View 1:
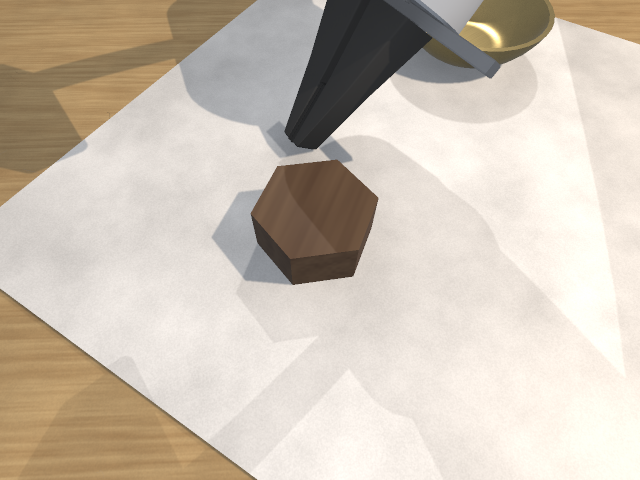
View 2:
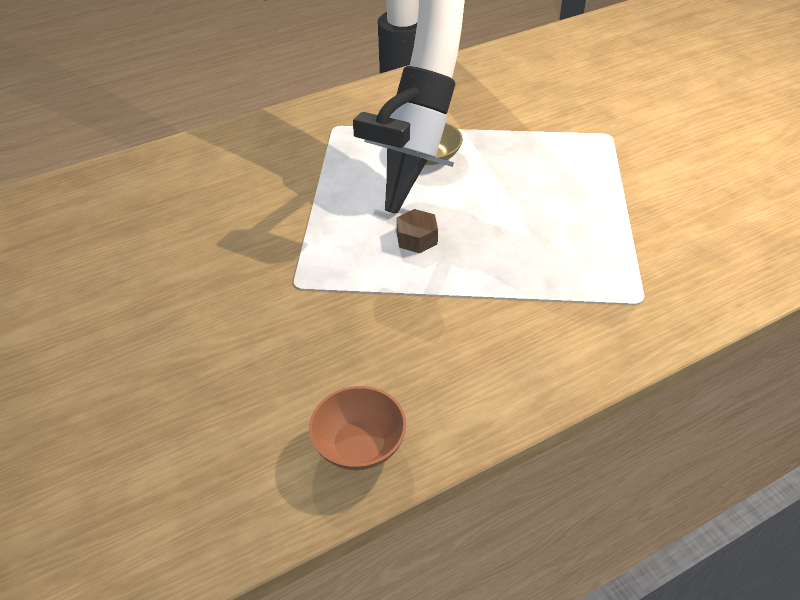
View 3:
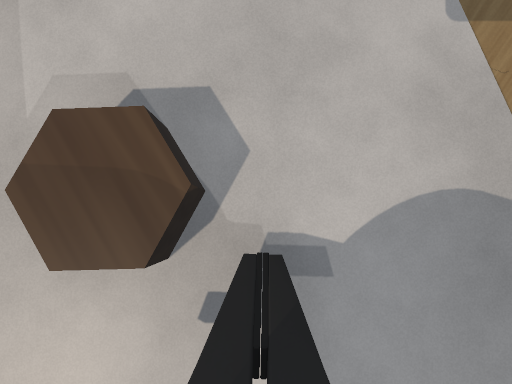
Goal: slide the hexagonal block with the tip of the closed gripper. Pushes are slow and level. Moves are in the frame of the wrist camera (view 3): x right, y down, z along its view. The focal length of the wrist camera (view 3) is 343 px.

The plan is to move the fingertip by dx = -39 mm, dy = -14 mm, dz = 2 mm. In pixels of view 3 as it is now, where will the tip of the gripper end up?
(153, 228)

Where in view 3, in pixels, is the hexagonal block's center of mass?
(115, 190)

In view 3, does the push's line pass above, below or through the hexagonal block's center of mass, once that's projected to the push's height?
Below it

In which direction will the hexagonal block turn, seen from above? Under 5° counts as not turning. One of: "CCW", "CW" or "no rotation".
CW
